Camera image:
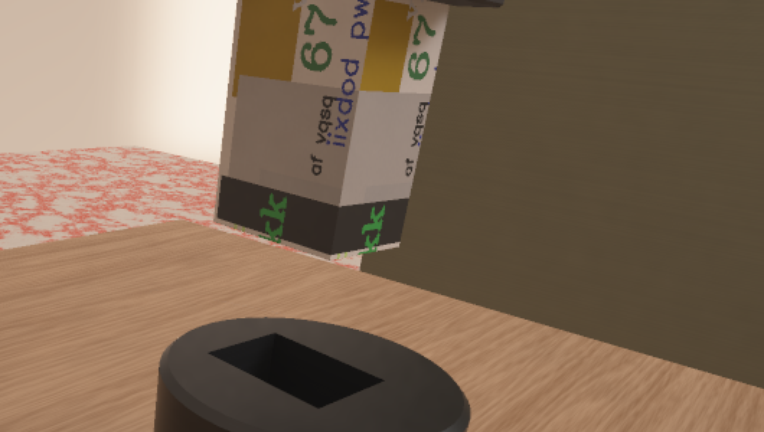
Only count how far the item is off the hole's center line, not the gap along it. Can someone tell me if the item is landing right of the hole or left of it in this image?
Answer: It's landing left of it.
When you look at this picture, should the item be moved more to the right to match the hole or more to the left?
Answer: right
